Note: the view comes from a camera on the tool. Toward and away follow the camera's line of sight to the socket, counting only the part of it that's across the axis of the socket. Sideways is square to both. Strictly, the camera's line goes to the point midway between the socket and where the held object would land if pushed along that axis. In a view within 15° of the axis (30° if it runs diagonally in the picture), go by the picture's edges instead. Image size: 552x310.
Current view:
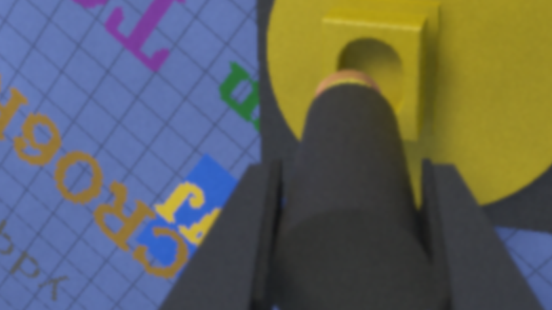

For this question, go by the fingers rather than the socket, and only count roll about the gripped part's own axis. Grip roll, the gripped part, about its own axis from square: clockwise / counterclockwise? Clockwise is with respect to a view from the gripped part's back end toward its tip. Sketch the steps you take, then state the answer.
Across its tip, its midline runs from (321, 116) to (383, 102)
Square in the fingers, that would run from (319, 109) to (383, 109)
So it's rolled about 14° counterclockwise
=> Counterclockwise
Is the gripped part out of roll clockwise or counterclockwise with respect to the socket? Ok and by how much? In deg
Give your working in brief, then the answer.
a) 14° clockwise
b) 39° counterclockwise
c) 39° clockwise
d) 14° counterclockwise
Across its tip, its midline runs from (321, 116) to (383, 102)
Matched to the socket, that would run from (319, 109) to (383, 109)
So it's rolled about 14° counterclockwise
=> d
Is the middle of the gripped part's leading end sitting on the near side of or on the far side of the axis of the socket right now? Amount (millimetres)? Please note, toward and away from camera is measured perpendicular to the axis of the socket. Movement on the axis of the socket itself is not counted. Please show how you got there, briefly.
Tip at (351, 109), socket at (369, 81)
Gap along the axis ≈ 13.4 mm
Pushed straight in, it lands at (369, 80)
Its miss has a component of 1.1 px to the near side
Scale that way ≈ 4.87 px/mm
Offset = 1.1 / 4.87 = 0.2 mm
=> Near side, 0.2 mm
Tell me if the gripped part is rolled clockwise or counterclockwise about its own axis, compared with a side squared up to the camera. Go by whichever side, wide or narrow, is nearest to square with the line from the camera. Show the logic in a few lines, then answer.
Across its tip, its midline runs from (321, 116) to (383, 102)
Square to the camera, that would run from (319, 109) to (383, 109)
So it's rolled about 14° counterclockwise
=> Counterclockwise
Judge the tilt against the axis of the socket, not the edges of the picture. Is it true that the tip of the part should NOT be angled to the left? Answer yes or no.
yes
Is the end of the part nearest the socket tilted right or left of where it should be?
left
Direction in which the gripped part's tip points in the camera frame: [-0.02, -0.42, 0.91]
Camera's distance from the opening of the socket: 17.1 cm
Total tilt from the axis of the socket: 15°
